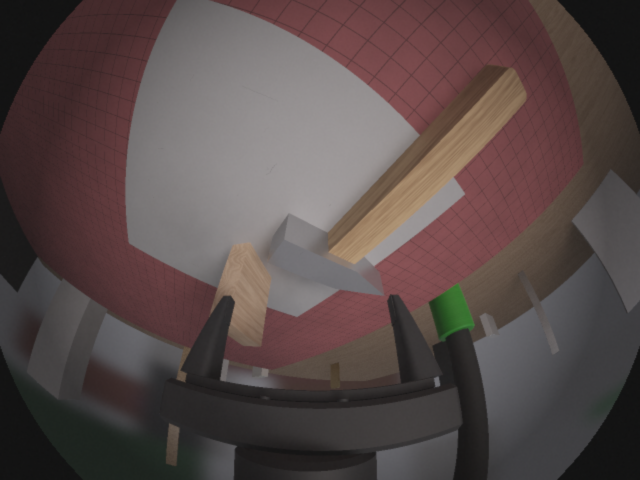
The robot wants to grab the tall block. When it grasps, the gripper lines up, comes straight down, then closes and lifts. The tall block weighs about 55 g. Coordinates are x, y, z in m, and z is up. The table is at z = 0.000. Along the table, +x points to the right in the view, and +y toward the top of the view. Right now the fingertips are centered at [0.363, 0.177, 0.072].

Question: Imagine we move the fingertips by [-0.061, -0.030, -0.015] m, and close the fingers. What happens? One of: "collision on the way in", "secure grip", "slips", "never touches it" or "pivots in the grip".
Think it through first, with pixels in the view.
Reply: Open fingertips: [188, 294] and [296, 301]
Their height above the table: 0.056 m
Way in: clear.
The fingers overlap it by 0.024 m from their tips.
Width at the pads: 0.020 m
Once gripped, the pads press on it head-on.
Weight: about 55 g
Center of mass: [245, 295], 0.021 m horizontally from the middle of where it's gripped
The pads can hold that.
Answer: secure grip

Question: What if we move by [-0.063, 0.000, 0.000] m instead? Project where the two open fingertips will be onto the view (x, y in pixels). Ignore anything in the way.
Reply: [162, 290] and [287, 299]

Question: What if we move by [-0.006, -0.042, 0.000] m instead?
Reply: [243, 323] and [367, 324]
